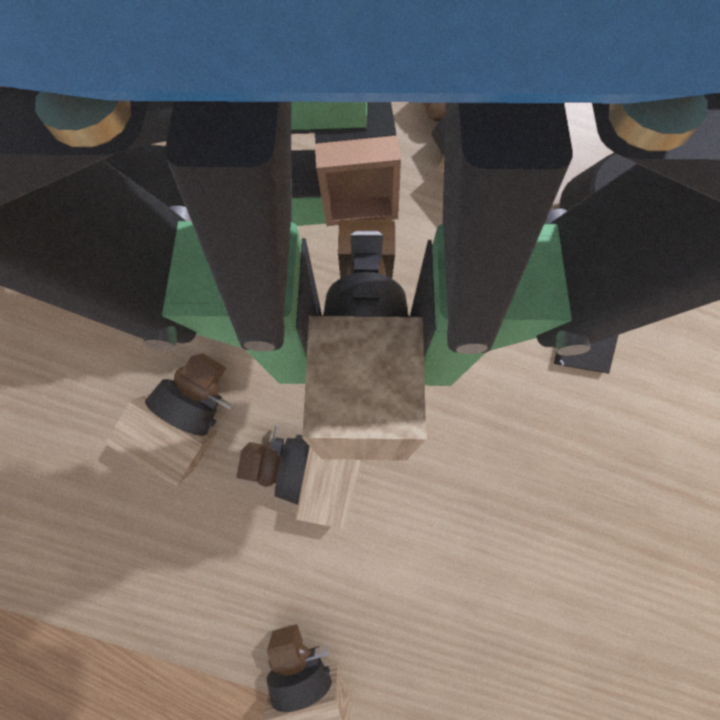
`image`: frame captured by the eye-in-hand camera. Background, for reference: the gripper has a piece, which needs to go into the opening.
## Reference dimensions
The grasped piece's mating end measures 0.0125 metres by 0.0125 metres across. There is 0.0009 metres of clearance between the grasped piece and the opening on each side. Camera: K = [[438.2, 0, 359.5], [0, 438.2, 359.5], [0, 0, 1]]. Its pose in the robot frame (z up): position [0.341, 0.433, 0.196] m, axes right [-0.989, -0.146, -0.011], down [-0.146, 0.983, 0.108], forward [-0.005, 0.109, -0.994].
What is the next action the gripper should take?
Tilt the piece's tail end 6 degrees right and 6 degrees to the near side, pivoting on its tip. Twist it 2 degrees counterclockwise, as seen from its tail end. Move the piece 9 mm to the near side. Then push it straight in.

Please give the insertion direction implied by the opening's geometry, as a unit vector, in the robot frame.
[0.21, -0.83, -0.51]

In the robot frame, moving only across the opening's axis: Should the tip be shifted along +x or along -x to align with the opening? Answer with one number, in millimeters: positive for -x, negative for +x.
-2

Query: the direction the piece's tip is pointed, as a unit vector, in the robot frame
[0.12, -0.90, -0.42]

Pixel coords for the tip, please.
(366, 235)

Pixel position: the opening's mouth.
(360, 195)

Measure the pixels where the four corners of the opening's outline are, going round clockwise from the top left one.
(324, 173), (393, 166), (392, 215), (332, 221)

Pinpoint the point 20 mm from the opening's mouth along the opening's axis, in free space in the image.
(369, 269)

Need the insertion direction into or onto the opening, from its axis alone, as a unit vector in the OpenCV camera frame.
[-0.09, -0.91, 0.42]

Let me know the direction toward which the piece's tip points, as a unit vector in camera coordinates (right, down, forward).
[0.02, -0.95, 0.32]

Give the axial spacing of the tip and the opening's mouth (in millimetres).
4

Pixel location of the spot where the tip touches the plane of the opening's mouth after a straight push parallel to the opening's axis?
(365, 222)

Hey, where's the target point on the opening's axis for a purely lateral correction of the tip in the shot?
(362, 209)

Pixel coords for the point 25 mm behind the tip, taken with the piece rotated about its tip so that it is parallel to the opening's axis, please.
(377, 328)
